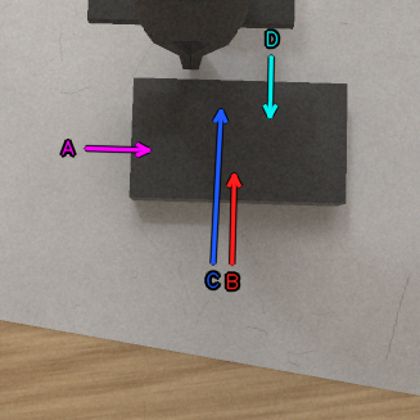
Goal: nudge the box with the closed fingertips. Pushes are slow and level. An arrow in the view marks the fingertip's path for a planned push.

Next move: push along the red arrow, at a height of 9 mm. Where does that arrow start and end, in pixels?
From [232, 263] to [234, 175]

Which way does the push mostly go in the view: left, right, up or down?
up

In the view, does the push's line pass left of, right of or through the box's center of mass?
Through it

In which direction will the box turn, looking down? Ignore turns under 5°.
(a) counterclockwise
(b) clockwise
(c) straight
c
